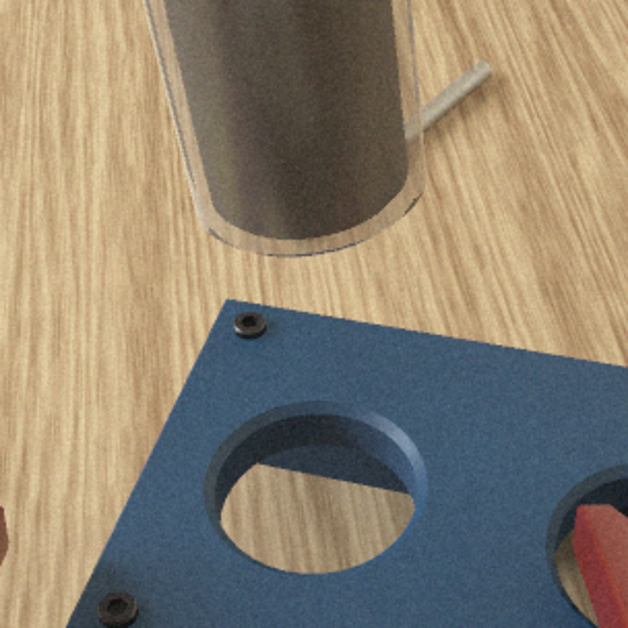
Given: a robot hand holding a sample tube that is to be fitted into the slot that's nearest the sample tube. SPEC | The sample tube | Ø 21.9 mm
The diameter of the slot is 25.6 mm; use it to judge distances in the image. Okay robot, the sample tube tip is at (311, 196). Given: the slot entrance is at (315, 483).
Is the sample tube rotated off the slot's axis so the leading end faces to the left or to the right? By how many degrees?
5 degrees right
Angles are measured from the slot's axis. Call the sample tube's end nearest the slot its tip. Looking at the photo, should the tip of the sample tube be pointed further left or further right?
It should be pointed further left.
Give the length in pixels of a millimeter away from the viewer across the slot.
6.2
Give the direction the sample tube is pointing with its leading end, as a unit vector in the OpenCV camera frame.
[0.14, 0.70, 0.70]
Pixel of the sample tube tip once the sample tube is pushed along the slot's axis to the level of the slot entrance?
(328, 491)
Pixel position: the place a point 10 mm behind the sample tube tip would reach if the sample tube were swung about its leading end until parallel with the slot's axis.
(306, 102)
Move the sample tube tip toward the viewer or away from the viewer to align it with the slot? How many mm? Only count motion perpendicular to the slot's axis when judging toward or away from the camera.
1.4 mm away
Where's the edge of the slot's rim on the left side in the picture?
(213, 490)
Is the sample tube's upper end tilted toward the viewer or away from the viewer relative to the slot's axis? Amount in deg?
7 degrees away
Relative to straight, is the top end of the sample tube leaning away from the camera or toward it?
It leans 7 degrees away from the camera.
